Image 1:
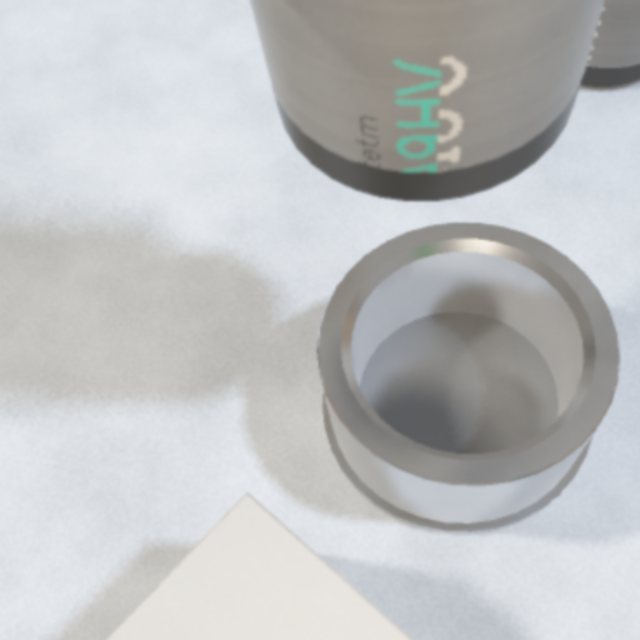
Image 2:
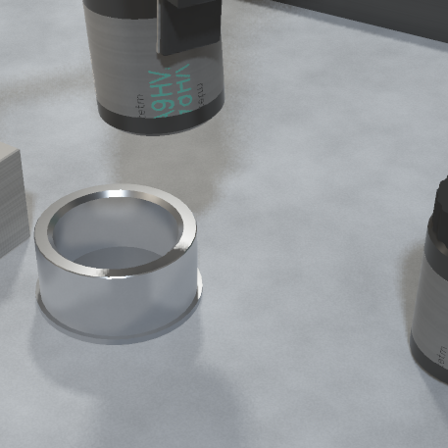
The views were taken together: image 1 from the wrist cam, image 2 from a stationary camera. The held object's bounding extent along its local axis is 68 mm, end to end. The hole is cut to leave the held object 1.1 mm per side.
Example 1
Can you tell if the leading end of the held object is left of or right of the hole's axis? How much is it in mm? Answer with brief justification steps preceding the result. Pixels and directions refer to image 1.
Bottom at [424, 87], hole at [466, 341]
Gap along the axis ≈ 46.4 mm
Pushed straight in, it lands at [418, 264]
Its miss has a component of 55.0 px left
Scale that way ≈ 4.62 px/mm
Offset = 55.0 / 4.62 = 11.9 mm
=> left, 11.9 mm
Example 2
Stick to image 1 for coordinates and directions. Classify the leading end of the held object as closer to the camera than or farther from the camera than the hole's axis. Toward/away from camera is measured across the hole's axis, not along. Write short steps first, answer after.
Image 1: bottom at [424, 87], hole at [466, 341]
Image 2: bottom at [161, 107], hole at [115, 227]
Let g be the gap along the axis, d the offset away from image 1's camera, and s the offset to the right in image 1
s ≈ -11.9 mm
In image 1 it looks 38.8 mm out along the axis: 0.51 g + 0.86 d + 0.07 s = 38.8
In image 2 it looks 43.6 mm out along the axis: 0.82 g - 0.06 d - 0.57 s = 43.6
Solving: g = 46.3 mm, d = 18.6 mm
=> farther
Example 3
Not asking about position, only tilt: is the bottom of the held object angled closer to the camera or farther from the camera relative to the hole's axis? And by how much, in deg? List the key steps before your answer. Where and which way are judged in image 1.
If it were straight, the held object would be seen about 50° from end-on
It's seen about 46° from end-on
Its upper end leans 50 - 46 = 4° closer to the camera, so its bottom points farther from the camera
=> farther, 4°
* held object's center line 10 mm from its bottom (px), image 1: [424, 32]
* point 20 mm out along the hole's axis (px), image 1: [476, 286]
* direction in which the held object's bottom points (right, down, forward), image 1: [0.06, 0.34, 0.94]
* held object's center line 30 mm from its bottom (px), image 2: [154, 31]
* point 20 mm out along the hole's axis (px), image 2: [112, 184]
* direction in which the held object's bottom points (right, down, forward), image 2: [0.09, 0.80, 0.59]
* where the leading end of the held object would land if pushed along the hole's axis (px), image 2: [164, 210]
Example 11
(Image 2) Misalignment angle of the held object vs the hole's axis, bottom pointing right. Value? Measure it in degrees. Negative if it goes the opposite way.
4
